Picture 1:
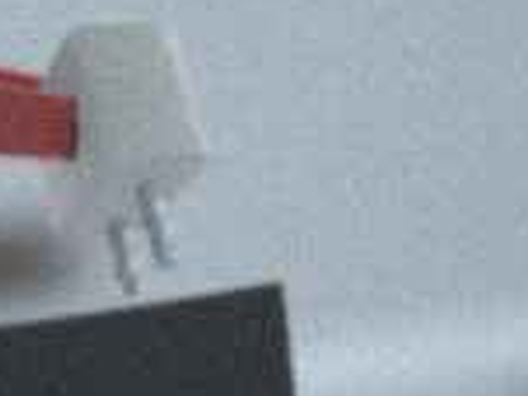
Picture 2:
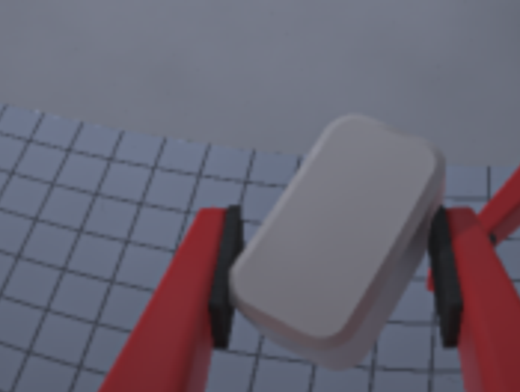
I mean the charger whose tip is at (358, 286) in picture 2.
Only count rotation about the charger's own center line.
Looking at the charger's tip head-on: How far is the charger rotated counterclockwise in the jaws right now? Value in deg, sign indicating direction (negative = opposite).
29

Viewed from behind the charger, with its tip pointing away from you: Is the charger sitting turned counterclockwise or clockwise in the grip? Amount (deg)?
Clockwise, 29 degrees

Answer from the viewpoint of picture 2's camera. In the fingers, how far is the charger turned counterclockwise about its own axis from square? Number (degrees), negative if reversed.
-29
